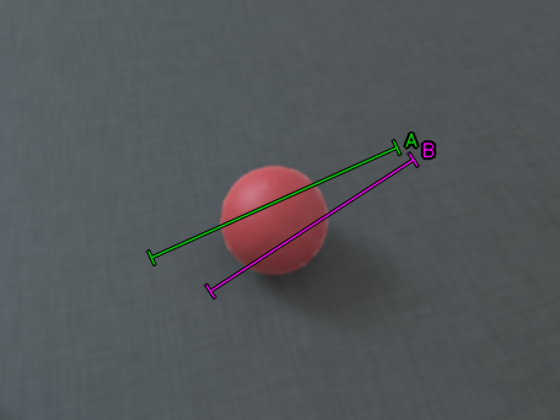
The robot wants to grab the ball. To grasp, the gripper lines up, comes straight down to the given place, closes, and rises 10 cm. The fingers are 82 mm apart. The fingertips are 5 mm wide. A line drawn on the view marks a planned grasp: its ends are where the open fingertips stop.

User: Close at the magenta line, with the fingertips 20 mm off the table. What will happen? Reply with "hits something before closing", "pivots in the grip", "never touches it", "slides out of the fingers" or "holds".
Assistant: slides out of the fingers
